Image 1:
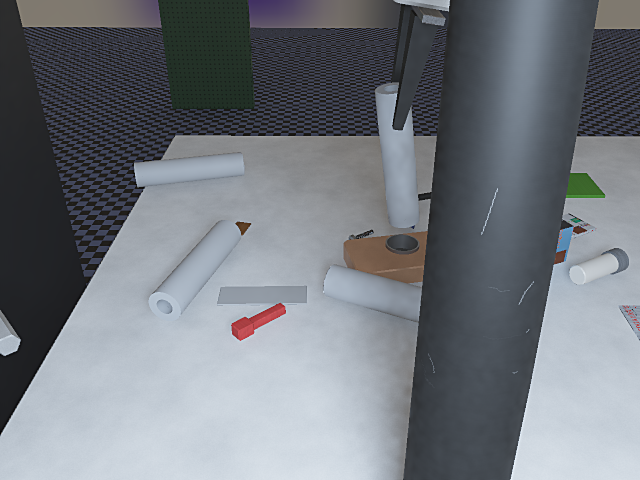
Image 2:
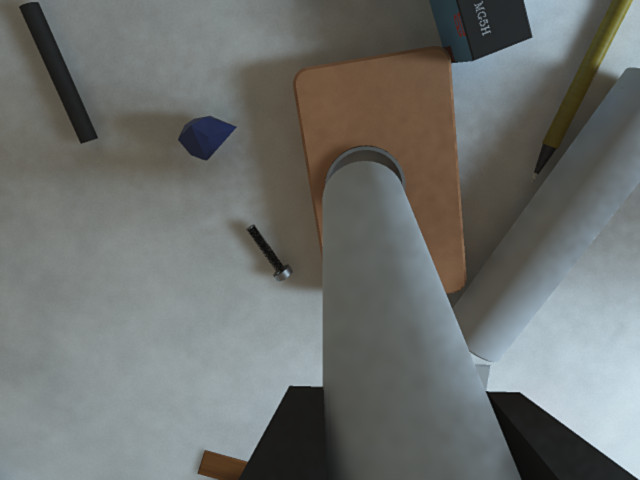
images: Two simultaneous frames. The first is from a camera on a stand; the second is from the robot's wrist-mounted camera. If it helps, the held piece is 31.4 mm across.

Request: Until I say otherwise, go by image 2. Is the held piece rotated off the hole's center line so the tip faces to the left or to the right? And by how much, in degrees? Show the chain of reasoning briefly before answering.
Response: Tip at [363, 200]
50 mm back along its center line: [375, 264]
If it were straight, that would be at [373, 241]
The difference has a component of 3.4 px to the right
At about 3.43 px/mm, that's 3.4 / 3.43 = 1.0 mm
Its rear end leans asin(1.0 / 50) = 1° that way, so its tip points to the left
Answer: 1 deg left
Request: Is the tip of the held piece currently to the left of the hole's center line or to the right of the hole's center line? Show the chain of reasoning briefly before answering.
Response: Tip at [363, 200], hole at [365, 187]
Gap along the axis ≈ 25.7 mm
Pushed straight in, it lands at [359, 186]
Its miss has a component of 5.4 px to the left
Scale that way ≈ 2.31 px/mm
Offset = 5.4 / 2.31 = 2.3 mm
Answer: left
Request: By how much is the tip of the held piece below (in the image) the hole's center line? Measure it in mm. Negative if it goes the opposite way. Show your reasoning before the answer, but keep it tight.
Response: Tip at [363, 200], hole at [365, 187]
Gap along the axis ≈ 25.7 mm
Pushed straight in, it lands at [359, 186]
Its miss has a component of 0.7 px toward the top of the picture
Scale that way ≈ 2.27 px/mm
Offset = 0.7 / 2.27 = 0.3 mm
Answer: -0.3
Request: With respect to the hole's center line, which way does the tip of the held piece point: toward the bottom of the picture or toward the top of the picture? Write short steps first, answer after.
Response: Tip at [363, 200]
50 mm back along its center line: [375, 264]
If it were straight, that would be at [373, 241]
The difference has a component of 23.7 px toward the bottom of the picture
At about 3.23 px/mm, that's 23.7 / 3.23 = 7.3 mm
Its rear end leans asin(7.3 / 50) = 8° that way, so its tip points toward the top of the picture
Answer: up
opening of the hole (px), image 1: [402, 242]
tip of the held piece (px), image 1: [404, 219]
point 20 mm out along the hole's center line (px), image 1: [403, 225]
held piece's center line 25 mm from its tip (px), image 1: [402, 198]
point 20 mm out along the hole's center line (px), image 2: [368, 197]
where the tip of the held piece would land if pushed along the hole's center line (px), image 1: [402, 241]
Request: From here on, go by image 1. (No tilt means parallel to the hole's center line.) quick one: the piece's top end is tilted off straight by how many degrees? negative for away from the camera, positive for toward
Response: +3°
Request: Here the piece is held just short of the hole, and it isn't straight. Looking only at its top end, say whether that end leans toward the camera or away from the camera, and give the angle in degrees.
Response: Toward the camera, 3°
